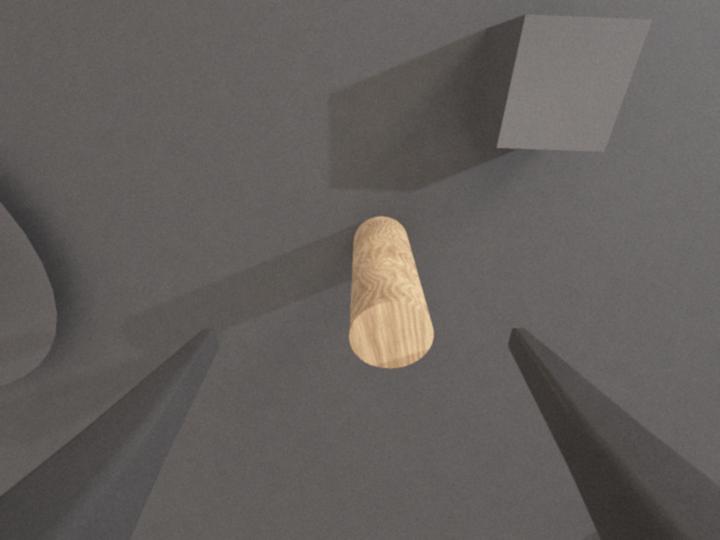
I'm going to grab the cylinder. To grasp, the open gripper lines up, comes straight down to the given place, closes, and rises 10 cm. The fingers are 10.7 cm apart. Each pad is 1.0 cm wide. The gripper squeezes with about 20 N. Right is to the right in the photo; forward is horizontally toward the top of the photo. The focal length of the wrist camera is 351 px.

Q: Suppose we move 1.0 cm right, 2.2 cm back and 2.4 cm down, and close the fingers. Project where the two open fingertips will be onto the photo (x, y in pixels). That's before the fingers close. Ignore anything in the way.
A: (267, 340) and (501, 339)

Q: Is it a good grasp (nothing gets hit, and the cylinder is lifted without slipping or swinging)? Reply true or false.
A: false
